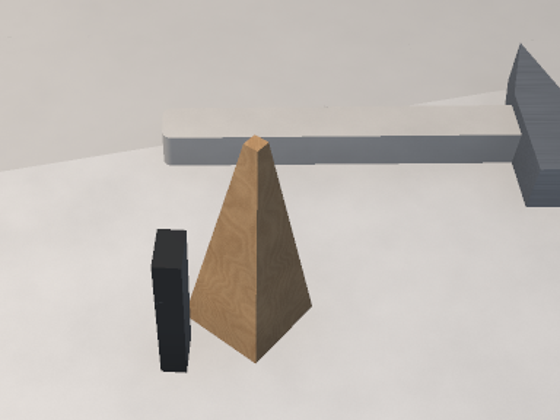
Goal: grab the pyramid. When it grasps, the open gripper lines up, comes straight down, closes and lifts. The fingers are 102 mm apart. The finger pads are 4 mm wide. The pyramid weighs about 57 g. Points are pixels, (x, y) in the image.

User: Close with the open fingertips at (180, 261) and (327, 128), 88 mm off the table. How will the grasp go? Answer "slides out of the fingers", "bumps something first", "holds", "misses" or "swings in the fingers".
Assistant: holds
